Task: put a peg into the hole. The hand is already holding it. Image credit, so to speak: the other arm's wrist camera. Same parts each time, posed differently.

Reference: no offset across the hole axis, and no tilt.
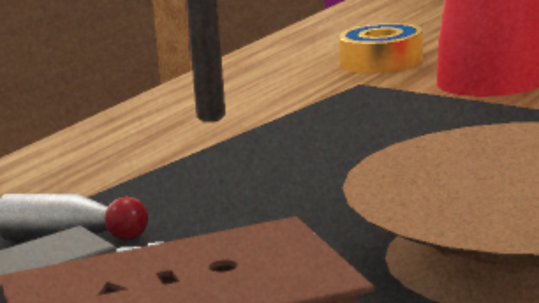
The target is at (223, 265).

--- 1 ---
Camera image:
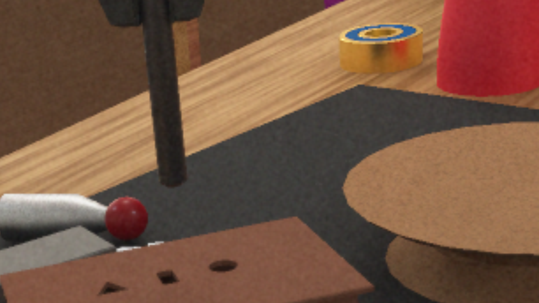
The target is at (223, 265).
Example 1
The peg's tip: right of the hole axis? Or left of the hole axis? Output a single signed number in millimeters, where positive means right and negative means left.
-11

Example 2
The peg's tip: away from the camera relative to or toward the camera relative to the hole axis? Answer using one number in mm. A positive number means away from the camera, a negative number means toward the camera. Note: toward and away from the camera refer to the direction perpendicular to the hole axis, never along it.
0

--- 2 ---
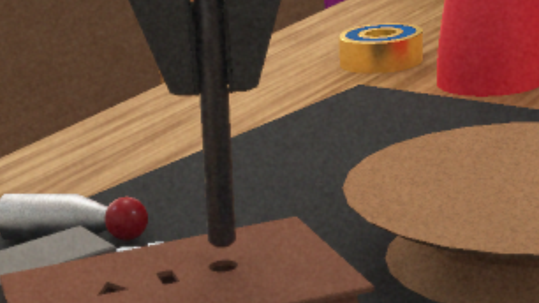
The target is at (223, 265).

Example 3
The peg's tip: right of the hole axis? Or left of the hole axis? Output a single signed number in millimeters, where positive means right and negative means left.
0

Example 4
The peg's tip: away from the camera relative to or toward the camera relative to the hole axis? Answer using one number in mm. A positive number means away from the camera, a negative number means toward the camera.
4

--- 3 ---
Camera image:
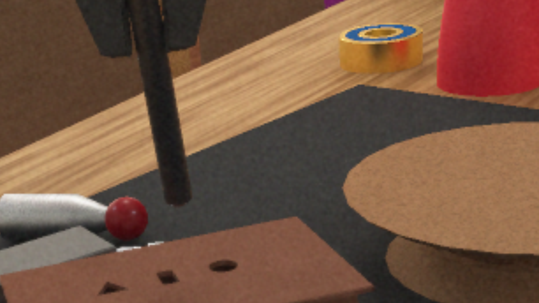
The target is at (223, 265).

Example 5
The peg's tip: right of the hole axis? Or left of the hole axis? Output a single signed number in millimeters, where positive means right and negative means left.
-10

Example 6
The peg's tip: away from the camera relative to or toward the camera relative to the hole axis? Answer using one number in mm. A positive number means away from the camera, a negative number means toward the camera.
0

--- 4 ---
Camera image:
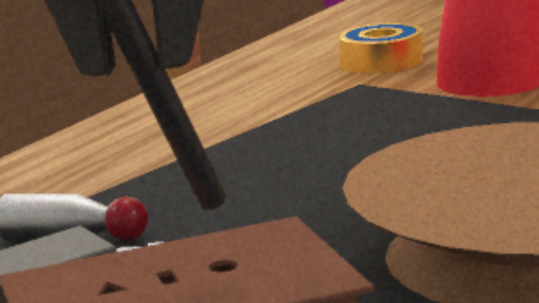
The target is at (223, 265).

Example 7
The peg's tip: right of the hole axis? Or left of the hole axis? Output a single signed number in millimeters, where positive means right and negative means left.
-1

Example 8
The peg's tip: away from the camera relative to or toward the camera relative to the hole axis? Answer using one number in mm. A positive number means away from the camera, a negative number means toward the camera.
-1

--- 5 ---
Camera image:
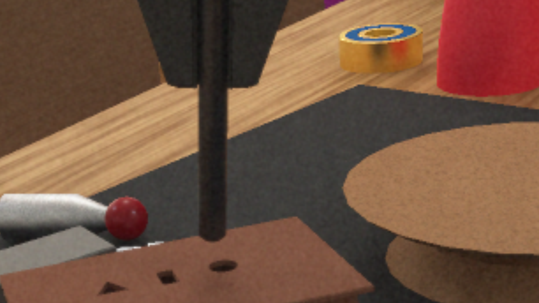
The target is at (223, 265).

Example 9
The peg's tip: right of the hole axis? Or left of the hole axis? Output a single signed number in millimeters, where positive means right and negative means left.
-2

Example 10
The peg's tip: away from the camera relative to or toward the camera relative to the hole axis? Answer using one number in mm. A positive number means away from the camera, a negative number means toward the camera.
-1

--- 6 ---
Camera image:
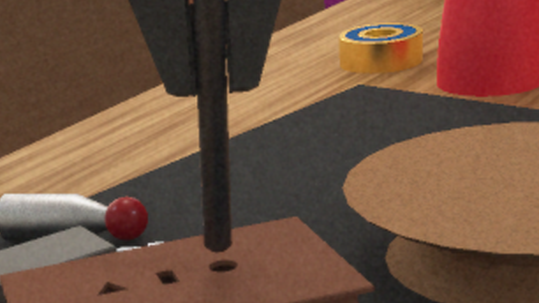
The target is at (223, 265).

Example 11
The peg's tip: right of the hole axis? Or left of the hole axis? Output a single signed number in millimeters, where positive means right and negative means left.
-1

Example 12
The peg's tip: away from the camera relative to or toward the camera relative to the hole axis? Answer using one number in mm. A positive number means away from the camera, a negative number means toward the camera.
-2

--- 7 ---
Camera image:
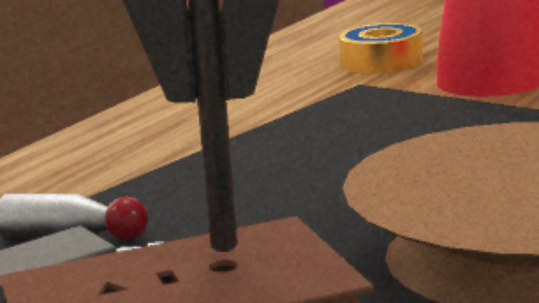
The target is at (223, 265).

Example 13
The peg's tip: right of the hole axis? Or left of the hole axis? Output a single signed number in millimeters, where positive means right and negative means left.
1

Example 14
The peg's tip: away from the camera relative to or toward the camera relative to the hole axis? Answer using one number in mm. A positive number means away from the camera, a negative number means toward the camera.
5
